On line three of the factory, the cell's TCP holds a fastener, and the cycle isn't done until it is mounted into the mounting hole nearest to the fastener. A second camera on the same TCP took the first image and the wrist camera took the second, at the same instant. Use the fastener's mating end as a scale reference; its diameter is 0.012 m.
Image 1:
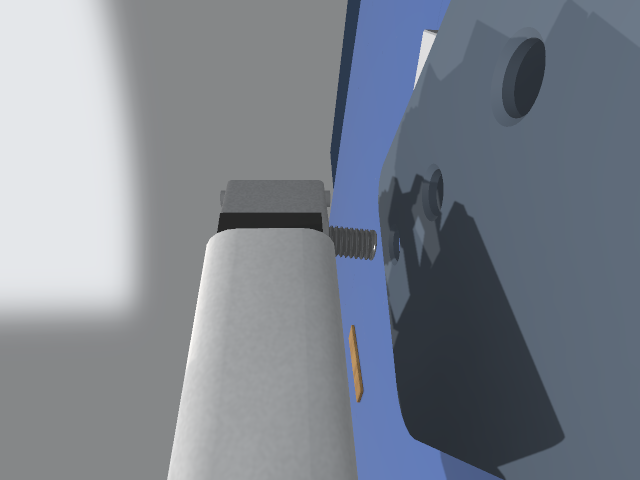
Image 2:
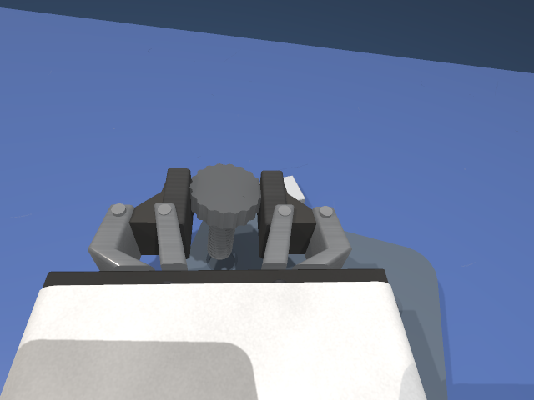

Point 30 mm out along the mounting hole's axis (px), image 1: [314, 245]
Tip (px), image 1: [373, 245]
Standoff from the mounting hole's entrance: 8 mm
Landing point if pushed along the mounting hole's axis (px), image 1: [393, 245]
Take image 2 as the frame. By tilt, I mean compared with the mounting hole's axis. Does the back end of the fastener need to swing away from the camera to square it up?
No
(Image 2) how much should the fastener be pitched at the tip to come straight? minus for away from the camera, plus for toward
-5°
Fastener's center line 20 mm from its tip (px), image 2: [222, 222]
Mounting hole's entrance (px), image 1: [394, 244]
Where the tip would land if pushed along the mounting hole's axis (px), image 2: [219, 257]
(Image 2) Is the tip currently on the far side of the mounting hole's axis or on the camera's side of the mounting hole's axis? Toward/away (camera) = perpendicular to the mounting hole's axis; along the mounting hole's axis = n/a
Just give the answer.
Far side
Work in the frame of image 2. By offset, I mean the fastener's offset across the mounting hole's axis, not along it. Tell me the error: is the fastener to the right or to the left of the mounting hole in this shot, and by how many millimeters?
To the left, 1 millimeter
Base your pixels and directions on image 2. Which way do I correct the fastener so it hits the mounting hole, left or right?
right
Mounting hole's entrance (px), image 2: [222, 259]
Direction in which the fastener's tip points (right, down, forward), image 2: [-0.16, 0.69, 0.70]
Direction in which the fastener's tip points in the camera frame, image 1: [0.99, 0.11, 0.08]
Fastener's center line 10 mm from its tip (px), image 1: [347, 242]
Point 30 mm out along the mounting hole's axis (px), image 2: [222, 224]
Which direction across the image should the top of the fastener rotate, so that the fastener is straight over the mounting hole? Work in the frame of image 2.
Left
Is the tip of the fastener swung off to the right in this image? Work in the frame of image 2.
No.
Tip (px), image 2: [219, 250]
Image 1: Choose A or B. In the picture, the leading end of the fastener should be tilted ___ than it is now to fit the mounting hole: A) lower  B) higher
B
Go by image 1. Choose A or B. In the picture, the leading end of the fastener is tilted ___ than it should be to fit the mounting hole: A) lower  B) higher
A
